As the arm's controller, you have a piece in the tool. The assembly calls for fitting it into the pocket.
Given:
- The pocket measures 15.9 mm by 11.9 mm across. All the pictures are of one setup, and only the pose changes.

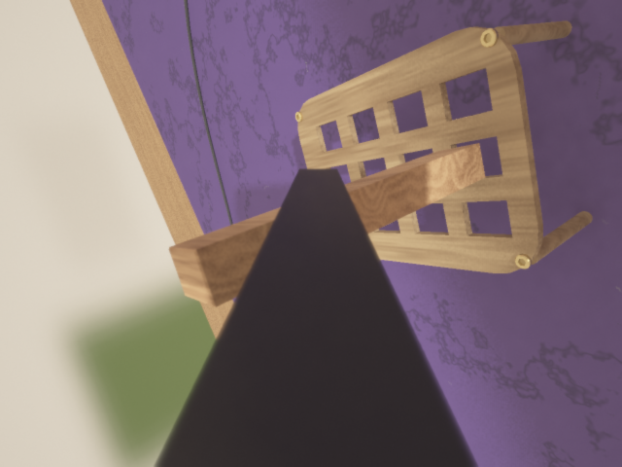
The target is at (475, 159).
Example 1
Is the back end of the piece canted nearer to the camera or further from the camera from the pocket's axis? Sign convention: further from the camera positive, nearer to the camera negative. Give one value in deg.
-3
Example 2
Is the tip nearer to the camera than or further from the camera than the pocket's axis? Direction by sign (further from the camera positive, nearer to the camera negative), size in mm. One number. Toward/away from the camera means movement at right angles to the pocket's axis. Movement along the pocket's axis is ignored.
1.8
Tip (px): (461, 163)

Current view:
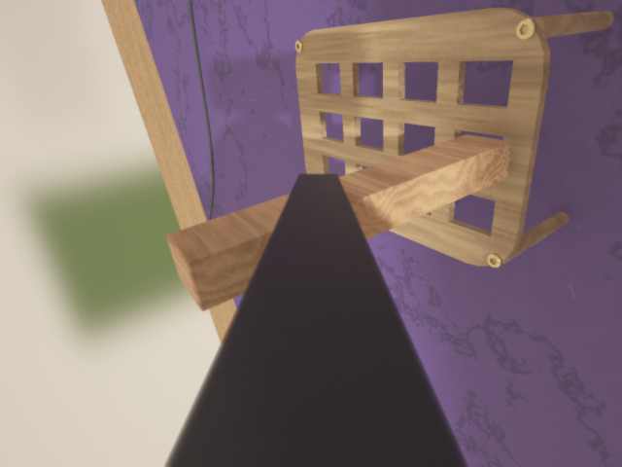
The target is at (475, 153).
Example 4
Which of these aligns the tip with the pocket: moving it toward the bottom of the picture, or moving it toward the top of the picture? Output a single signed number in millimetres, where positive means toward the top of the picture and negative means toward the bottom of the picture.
1.8
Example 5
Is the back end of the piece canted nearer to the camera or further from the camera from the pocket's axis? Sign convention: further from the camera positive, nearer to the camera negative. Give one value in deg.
4
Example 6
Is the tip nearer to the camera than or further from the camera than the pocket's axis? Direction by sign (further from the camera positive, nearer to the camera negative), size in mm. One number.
-4.4
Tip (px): (487, 155)

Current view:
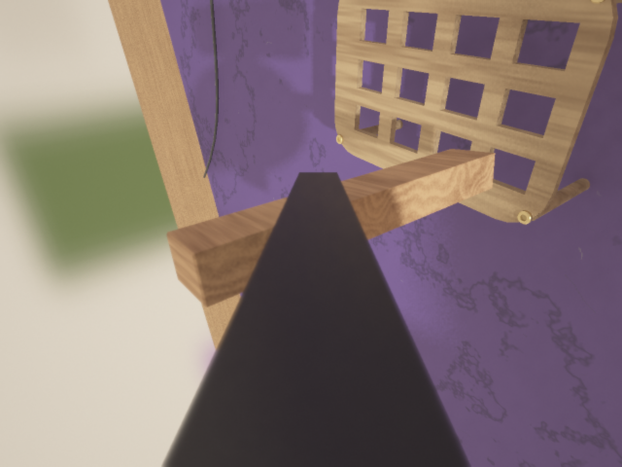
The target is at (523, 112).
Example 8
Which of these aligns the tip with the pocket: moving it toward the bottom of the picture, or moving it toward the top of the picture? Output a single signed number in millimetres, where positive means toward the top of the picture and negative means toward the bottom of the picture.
10.5
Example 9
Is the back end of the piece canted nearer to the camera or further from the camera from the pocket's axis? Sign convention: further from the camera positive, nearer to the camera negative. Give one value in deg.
-1
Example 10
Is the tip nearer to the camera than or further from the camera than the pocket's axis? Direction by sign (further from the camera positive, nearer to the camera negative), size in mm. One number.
7.1
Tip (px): (472, 167)
